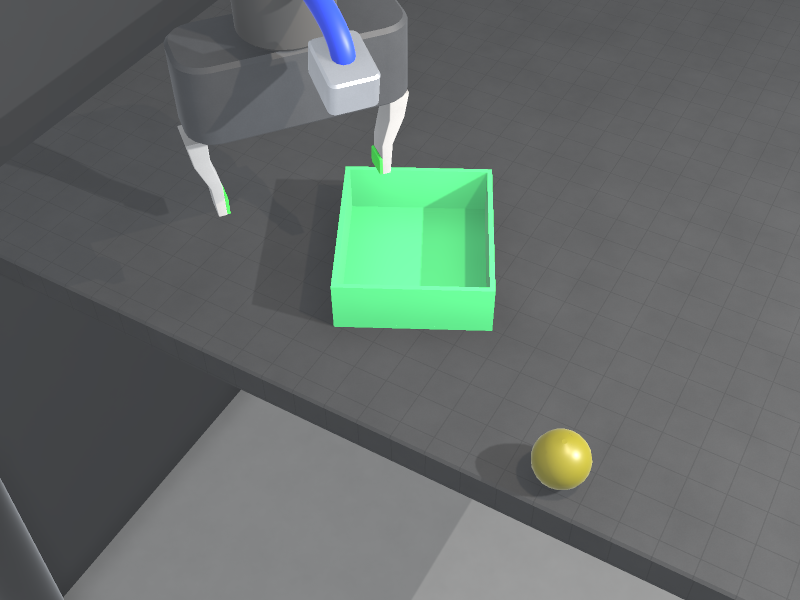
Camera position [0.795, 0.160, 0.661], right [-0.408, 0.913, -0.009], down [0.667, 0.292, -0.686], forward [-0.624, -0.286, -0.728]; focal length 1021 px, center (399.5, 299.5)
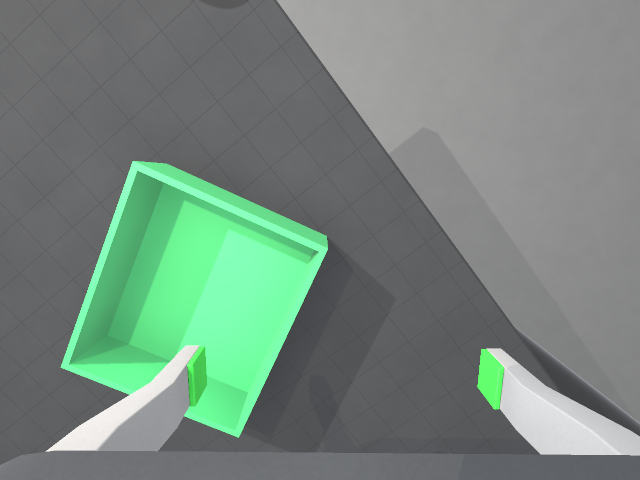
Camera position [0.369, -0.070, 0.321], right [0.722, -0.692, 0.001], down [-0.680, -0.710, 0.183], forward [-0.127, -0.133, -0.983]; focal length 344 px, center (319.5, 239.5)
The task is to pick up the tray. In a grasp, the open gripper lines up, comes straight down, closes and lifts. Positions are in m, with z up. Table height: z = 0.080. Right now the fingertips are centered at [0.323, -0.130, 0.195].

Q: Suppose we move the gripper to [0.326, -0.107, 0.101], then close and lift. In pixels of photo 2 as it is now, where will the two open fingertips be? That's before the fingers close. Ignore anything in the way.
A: [228, 261] and [394, 263]

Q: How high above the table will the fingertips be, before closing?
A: 0.021 m

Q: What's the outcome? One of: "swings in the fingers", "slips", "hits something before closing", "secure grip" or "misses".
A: secure grip

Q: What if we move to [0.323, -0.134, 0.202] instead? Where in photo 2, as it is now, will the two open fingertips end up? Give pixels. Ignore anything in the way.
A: [208, 383] and [494, 386]

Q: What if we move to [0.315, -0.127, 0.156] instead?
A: [215, 330] and [428, 332]
